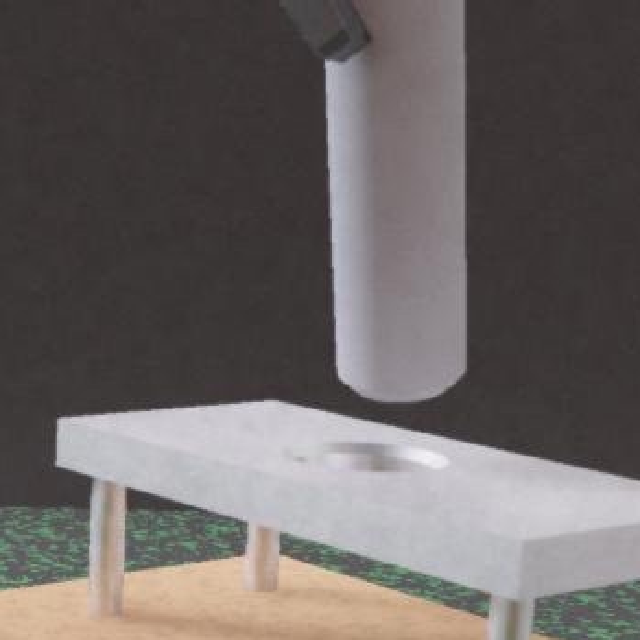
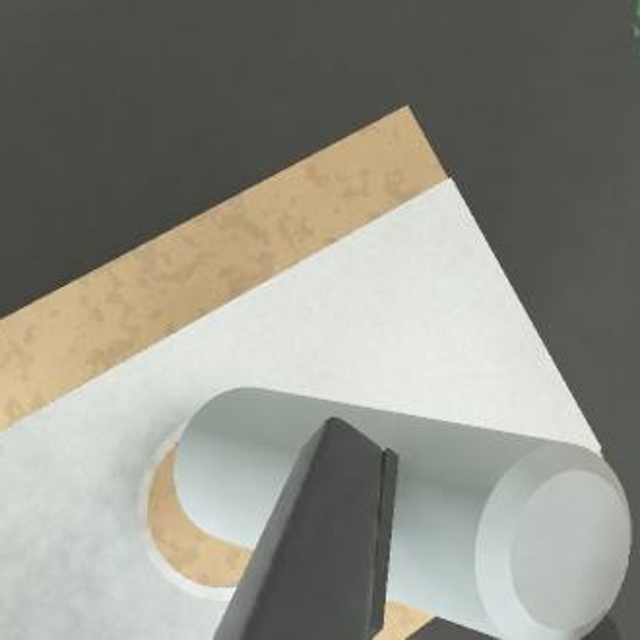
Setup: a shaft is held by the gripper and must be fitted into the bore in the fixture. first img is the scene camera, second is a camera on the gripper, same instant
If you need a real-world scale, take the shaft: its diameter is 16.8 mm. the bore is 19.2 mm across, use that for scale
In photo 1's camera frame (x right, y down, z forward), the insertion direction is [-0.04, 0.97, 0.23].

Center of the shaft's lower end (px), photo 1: [401, 382]
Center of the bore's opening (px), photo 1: [365, 456]
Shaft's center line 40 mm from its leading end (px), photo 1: [395, 84]
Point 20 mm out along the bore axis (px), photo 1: [375, 305]
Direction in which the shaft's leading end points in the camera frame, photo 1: [0.09, 0.88, 0.47]
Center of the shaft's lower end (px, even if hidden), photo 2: [235, 460]
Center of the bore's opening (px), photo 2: [231, 503]
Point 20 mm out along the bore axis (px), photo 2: [276, 503]
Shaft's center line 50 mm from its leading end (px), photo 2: [505, 532]
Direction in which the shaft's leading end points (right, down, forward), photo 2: [-0.61, 0.06, 0.79]
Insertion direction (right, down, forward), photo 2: [-0.40, 0.23, 0.89]
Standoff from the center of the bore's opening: 9.7 mm
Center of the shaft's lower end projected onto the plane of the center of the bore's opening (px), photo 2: [215, 463]
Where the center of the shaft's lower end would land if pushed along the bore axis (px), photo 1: [396, 454]
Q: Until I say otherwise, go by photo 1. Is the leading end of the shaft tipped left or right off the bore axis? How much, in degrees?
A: Right, 5°
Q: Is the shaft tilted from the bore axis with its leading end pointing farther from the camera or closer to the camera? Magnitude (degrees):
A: Farther, 16°
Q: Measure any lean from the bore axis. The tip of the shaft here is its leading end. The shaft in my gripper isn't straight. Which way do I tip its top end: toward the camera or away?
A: Away from the camera.
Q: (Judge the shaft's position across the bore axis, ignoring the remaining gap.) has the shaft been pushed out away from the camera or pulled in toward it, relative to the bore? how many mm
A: pushed out away from the camera, 3.2 mm
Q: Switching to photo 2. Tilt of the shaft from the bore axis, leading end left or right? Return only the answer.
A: Left
